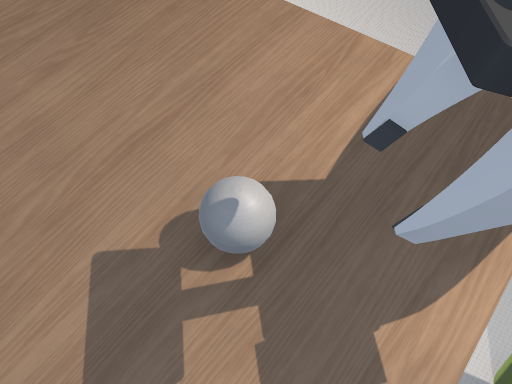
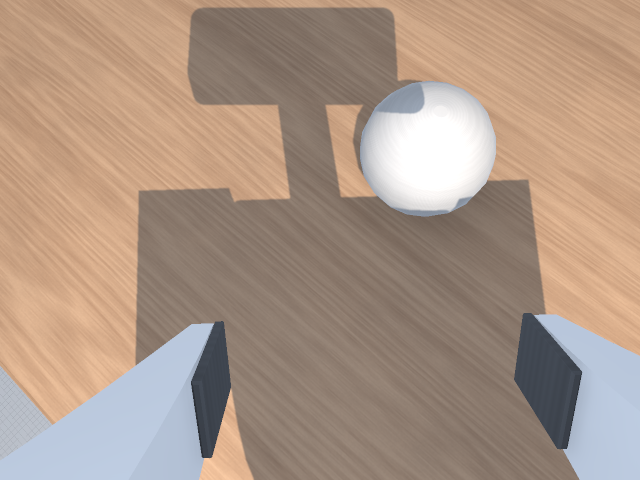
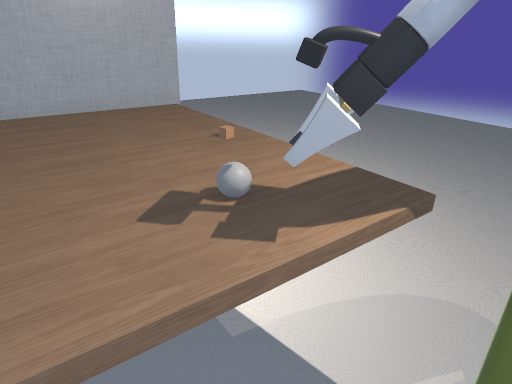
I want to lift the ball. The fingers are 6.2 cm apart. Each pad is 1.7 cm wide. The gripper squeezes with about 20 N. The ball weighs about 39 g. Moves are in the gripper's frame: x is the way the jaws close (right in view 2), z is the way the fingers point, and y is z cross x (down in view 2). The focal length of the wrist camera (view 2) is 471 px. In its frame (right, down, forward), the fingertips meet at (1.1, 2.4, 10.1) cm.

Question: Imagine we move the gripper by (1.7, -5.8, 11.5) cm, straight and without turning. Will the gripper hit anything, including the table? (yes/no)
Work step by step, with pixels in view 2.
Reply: Path of the gripper's tip: (372, 350) to (385, 63)
Height above the table: 7.9 cm to 2.8 cm
After 8.1 cm, a finger hits the ball at (475, 154).
Answer: yes

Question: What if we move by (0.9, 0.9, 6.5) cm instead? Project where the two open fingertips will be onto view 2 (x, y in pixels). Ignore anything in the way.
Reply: (288, 269) and (466, 264)

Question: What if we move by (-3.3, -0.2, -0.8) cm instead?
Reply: (51, 373) and (366, 365)

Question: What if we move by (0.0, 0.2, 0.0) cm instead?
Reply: (228, 361) and (516, 353)

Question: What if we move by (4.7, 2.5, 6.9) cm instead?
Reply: (394, 300) and (562, 296)

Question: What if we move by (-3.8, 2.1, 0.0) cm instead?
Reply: (71, 435) and (340, 428)

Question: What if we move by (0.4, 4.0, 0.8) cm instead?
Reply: (261, 469) and (501, 463)
